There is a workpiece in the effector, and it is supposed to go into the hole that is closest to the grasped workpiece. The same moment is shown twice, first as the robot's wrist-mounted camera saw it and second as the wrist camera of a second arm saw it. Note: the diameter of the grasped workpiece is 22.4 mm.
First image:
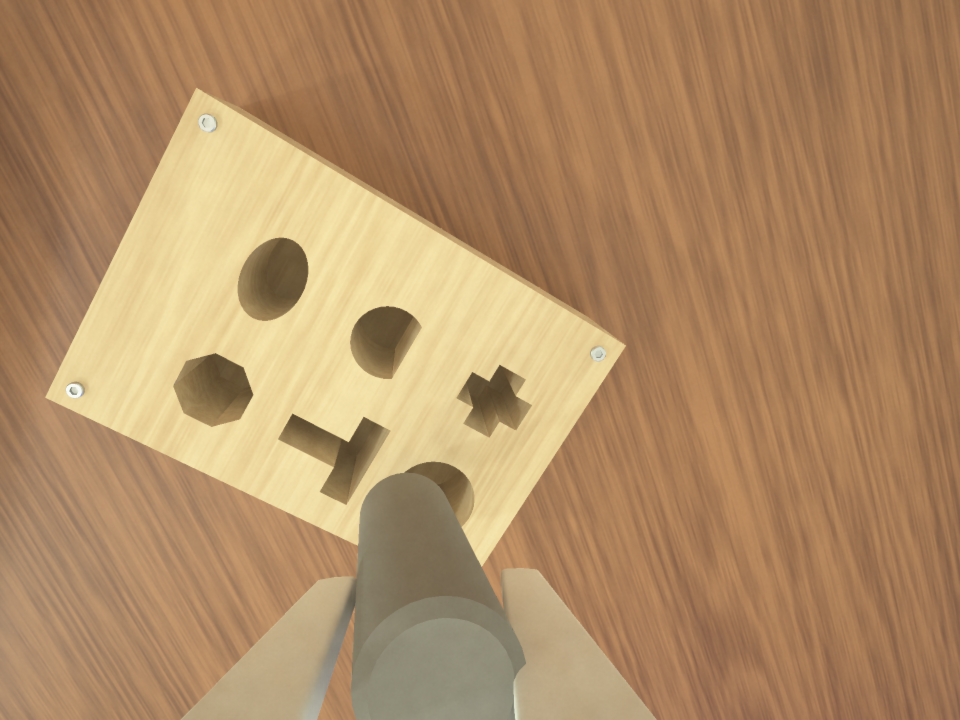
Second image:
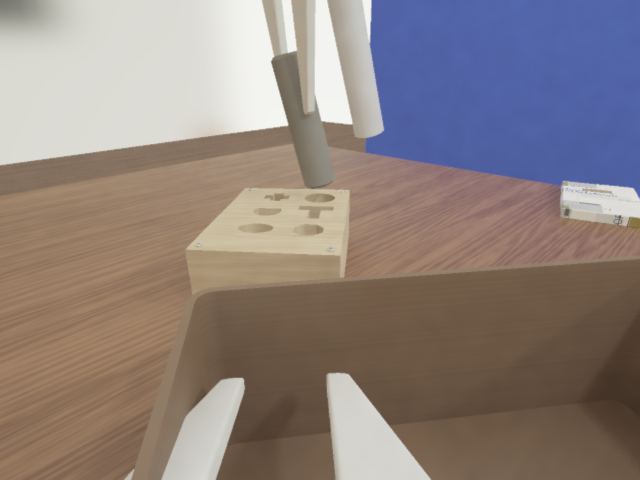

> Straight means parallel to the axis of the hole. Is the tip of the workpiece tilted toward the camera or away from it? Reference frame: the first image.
away
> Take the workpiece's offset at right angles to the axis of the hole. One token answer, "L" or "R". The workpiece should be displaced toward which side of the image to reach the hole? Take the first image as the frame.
R
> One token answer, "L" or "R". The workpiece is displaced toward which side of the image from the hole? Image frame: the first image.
L
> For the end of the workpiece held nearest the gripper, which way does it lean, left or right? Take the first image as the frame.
right
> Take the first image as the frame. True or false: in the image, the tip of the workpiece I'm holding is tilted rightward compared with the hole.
False
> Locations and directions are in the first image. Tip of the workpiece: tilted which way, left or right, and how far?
4° to the left
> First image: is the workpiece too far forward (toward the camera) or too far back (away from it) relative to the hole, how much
too far forward, 3 mm
